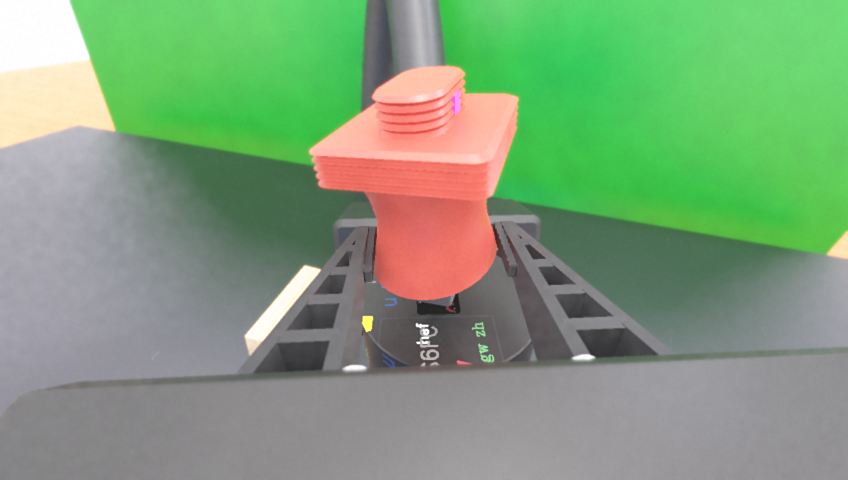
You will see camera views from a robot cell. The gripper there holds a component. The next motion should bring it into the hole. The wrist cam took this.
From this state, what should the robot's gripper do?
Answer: Swing the component's rear end 4° to the right, pivoting on its tip. Twist it 20° anticlockwise, as seen from its rear end. Move the component 3 mm further from the camera. Then guide it straight in.
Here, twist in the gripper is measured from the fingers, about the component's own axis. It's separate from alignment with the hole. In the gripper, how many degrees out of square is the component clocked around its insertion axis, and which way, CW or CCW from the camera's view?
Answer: 21° CW
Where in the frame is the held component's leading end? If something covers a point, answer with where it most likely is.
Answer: (438, 282)
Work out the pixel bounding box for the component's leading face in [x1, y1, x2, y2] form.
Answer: [409, 262, 464, 306]
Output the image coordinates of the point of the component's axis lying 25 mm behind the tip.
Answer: (433, 225)
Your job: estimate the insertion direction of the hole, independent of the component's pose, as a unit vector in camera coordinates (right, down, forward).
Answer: [0.02, 0.82, 0.57]
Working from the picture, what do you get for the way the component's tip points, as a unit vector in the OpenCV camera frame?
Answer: [0.09, 0.82, 0.57]
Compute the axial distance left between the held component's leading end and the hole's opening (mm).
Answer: 8
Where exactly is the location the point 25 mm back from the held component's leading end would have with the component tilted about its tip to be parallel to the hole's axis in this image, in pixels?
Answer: (438, 225)
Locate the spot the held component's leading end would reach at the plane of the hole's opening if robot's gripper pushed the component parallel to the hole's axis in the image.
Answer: (437, 298)
